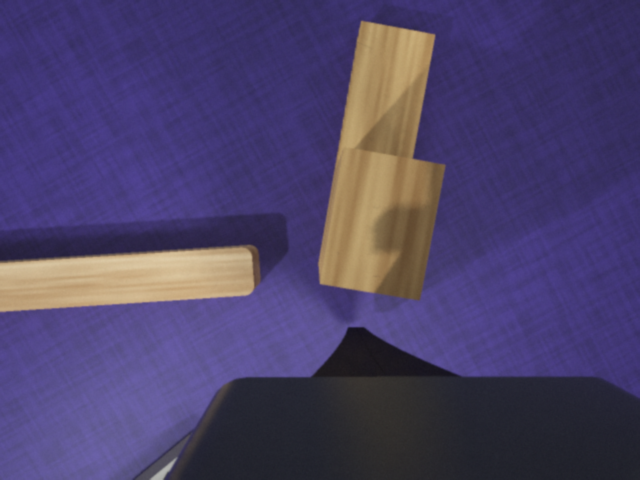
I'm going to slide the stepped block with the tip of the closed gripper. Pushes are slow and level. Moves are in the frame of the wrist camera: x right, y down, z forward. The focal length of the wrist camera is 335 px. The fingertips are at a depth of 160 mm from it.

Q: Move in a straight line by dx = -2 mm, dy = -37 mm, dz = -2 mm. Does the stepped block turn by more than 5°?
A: No

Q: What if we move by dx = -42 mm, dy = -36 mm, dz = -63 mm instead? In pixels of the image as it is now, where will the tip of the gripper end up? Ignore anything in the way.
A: [231, 277]
